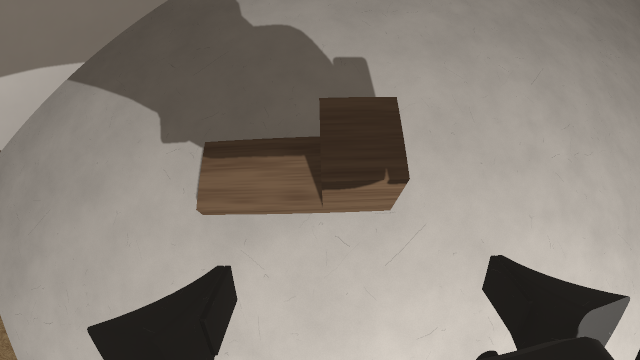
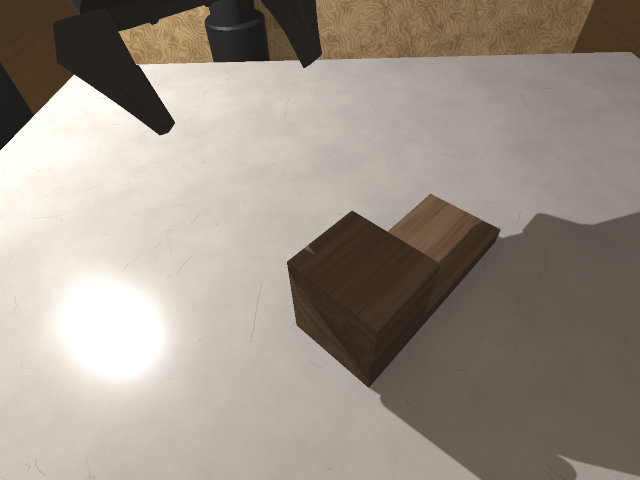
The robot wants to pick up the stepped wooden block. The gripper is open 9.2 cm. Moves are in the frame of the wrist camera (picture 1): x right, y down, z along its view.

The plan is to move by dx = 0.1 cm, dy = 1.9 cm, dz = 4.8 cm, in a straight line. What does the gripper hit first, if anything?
Nothing

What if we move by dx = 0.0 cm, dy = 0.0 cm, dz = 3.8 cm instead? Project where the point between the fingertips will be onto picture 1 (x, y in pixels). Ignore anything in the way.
[354, 256]

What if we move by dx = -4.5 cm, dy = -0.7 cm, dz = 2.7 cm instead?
[252, 246]

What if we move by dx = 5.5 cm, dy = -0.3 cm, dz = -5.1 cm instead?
[598, 306]

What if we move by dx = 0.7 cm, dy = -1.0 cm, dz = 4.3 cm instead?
[367, 233]
